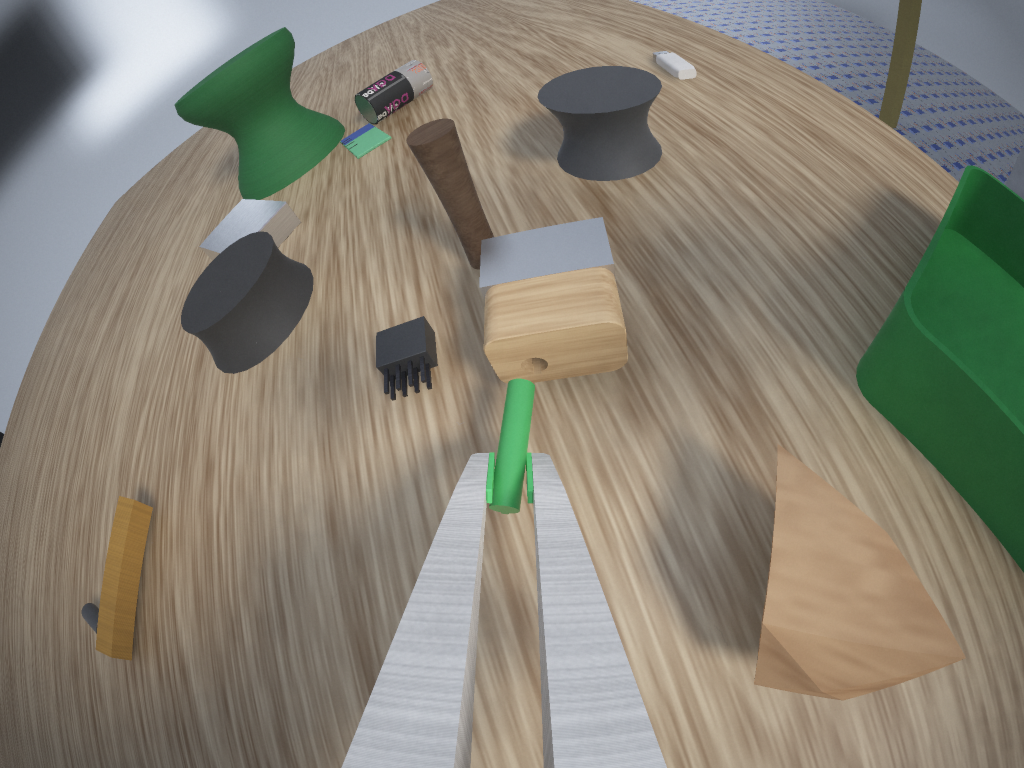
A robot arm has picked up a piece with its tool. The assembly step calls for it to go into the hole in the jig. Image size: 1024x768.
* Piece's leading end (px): (521, 385)
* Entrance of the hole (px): (534, 365)
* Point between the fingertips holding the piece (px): (510, 458)
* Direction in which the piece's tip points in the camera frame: [0.13, -0.86, 0.49]
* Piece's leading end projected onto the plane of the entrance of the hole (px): (520, 354)
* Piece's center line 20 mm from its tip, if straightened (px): (523, 451)

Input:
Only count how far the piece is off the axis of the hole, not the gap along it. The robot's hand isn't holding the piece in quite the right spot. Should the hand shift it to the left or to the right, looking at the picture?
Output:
It should shift it to the right.

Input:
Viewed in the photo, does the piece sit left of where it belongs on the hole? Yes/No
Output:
Yes

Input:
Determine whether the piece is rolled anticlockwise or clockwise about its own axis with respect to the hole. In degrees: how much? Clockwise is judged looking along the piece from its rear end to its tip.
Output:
14 deg clockwise

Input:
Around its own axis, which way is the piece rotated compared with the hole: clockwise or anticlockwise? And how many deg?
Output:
14 deg clockwise

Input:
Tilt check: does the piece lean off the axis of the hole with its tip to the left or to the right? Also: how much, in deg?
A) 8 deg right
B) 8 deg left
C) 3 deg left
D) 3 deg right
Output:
A

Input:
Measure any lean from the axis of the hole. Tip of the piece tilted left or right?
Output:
Right

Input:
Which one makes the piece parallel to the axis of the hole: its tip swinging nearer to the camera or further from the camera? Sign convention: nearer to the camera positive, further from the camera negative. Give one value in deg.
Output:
0

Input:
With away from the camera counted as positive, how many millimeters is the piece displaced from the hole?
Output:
-6.4 mm

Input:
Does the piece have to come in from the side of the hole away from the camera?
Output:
No
